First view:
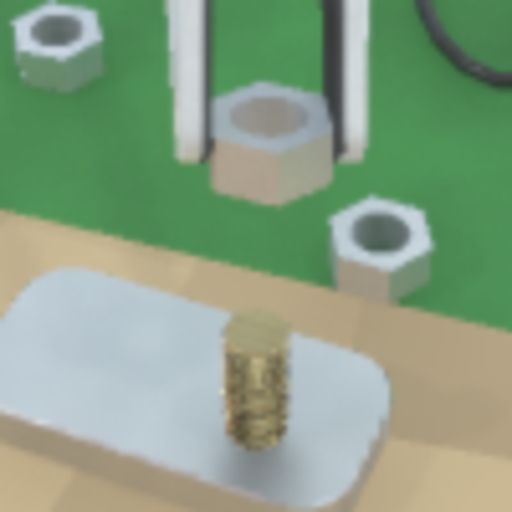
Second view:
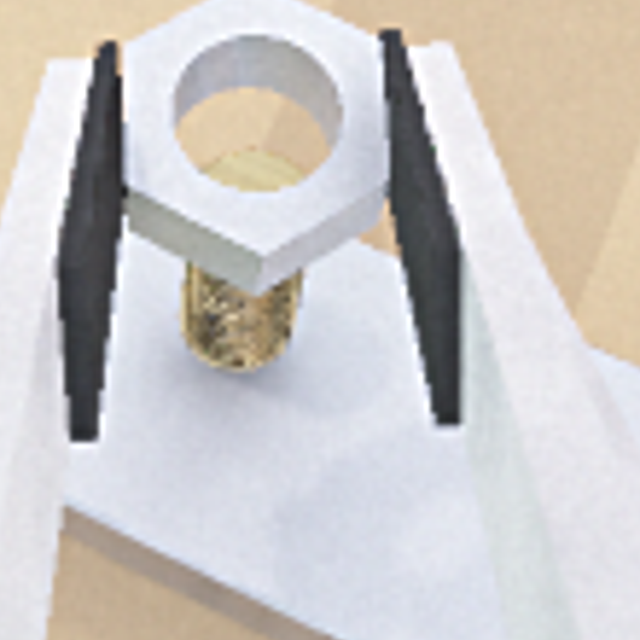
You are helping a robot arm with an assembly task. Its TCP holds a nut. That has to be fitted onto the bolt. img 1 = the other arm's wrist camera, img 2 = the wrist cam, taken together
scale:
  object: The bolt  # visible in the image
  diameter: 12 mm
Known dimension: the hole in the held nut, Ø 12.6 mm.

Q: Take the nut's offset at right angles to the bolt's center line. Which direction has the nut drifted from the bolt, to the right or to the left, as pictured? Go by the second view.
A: It has drifted to the left.
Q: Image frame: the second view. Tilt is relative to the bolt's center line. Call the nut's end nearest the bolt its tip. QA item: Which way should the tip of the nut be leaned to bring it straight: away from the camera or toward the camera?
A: The tip should be leaned 8° toward the camera.
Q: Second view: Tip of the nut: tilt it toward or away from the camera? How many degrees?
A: Toward, 8°
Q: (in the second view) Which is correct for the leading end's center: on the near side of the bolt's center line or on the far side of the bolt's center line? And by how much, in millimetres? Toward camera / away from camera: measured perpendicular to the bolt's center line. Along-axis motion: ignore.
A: Near side, 11.2 mm
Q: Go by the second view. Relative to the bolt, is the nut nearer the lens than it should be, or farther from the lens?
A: Nearer
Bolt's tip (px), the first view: (256, 330)
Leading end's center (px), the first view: (268, 170)
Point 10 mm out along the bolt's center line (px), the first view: (257, 289)
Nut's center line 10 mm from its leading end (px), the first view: (269, 117)
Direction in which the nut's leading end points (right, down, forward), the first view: [0.00, 0.77, 0.63]
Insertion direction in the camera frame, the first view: [0.02, 0.68, 0.74]
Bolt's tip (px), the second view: (254, 202)
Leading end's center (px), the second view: (249, 162)
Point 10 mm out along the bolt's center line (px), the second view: (263, 148)
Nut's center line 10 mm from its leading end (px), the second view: (256, 113)
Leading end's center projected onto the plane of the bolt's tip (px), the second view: (227, 309)
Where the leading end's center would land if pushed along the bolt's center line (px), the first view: (266, 285)
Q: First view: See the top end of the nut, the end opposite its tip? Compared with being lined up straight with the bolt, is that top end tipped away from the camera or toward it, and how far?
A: Away from the camera, 8 degrees.
